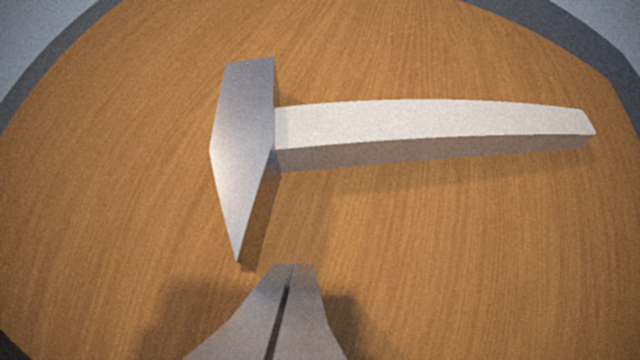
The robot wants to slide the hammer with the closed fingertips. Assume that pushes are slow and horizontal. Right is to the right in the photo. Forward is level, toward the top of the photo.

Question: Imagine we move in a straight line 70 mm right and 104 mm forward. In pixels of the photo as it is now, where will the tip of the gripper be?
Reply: [425, 78]

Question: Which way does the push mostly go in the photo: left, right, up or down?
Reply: up

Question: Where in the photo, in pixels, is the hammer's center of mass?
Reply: [283, 131]

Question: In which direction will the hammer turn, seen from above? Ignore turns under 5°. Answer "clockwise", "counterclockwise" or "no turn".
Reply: counterclockwise

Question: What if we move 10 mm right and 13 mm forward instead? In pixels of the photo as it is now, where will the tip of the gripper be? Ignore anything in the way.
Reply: [323, 238]
